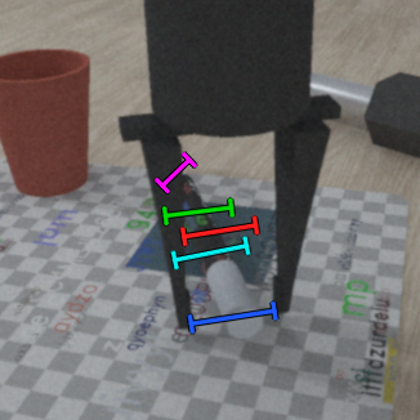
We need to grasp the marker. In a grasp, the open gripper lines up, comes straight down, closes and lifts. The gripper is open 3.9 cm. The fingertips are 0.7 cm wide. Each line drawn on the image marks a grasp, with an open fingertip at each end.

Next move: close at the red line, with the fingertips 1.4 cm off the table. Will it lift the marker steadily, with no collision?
No
